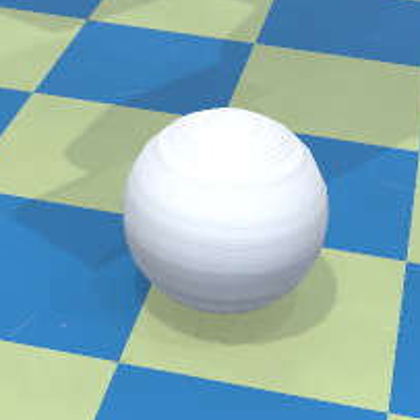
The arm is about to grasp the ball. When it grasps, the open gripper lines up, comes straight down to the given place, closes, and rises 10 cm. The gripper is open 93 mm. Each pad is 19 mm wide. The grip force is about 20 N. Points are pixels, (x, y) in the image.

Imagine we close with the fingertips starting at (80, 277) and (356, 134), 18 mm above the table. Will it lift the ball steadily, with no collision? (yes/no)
yes
